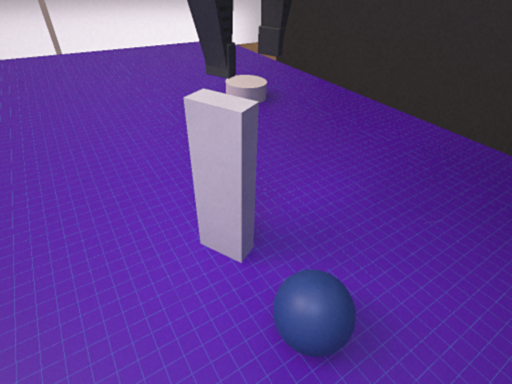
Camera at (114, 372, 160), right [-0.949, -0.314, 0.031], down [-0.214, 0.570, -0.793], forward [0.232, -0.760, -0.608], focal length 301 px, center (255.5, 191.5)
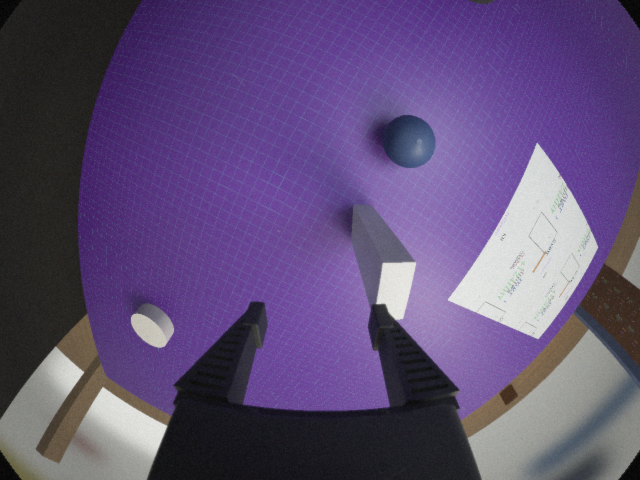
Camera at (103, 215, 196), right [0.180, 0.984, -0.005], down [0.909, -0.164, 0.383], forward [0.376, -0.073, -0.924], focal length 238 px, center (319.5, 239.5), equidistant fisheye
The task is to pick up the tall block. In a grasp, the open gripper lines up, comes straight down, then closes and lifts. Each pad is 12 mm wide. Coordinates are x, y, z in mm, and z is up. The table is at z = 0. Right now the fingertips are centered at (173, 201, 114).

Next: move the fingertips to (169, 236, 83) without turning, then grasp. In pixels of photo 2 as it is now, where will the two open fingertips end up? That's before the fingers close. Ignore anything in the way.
(337, 263) and (418, 263)

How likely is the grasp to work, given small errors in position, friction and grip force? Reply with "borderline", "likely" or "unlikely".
likely

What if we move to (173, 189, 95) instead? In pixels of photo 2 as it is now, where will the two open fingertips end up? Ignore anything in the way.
(251, 293) and (339, 296)

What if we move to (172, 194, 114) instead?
(252, 313) and (354, 316)

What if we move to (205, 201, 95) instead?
(288, 333) and (366, 334)

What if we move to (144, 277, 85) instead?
(409, 208) and (481, 213)

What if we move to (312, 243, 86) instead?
(367, 398) and (415, 393)

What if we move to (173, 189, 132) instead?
(232, 343) and (346, 349)

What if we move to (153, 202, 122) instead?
(248, 286) and (370, 289)

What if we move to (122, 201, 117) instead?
(226, 207) and (358, 208)
